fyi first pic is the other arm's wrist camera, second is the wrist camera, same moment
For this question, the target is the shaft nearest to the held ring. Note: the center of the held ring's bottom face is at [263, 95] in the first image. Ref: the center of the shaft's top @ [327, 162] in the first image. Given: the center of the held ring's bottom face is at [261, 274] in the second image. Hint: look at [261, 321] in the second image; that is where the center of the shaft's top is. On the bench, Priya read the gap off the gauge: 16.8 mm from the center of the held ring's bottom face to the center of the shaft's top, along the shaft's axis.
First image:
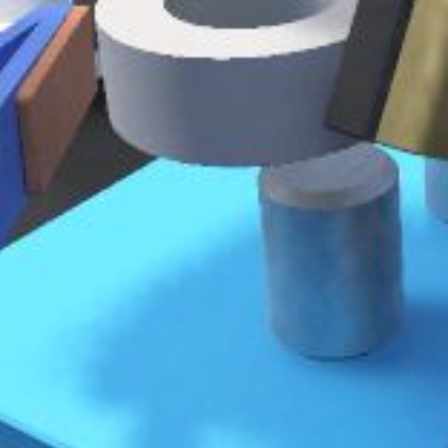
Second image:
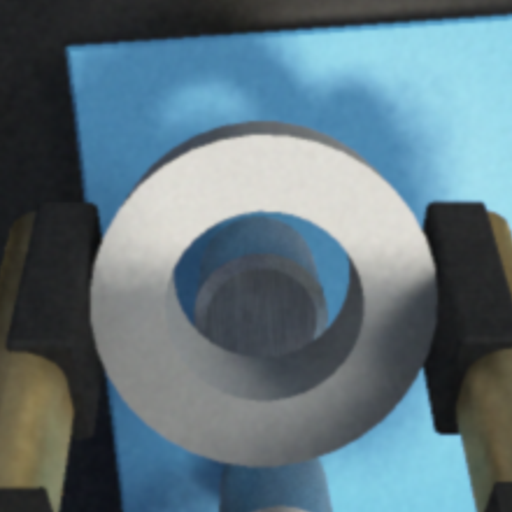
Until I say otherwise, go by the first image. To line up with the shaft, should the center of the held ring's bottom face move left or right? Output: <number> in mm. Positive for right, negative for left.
8.8

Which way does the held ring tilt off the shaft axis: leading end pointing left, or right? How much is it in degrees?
right, 0.5°

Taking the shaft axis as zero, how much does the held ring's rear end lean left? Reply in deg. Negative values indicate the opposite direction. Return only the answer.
0.5

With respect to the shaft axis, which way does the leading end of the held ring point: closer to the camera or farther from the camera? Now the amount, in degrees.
farther, 0.4°

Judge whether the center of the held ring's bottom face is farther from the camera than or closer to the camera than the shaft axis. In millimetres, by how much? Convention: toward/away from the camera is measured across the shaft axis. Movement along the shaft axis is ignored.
closer, 9.6 mm

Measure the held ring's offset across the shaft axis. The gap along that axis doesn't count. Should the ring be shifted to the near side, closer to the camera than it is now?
No
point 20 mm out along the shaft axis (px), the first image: [320, 44]
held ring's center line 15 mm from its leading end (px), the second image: [264, 306]
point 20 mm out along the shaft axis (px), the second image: [265, 368]
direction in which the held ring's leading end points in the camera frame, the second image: [-0.03, -0.25, 0.97]
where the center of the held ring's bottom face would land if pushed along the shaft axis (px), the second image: [259, 244]
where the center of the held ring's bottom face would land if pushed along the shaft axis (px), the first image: [272, 197]
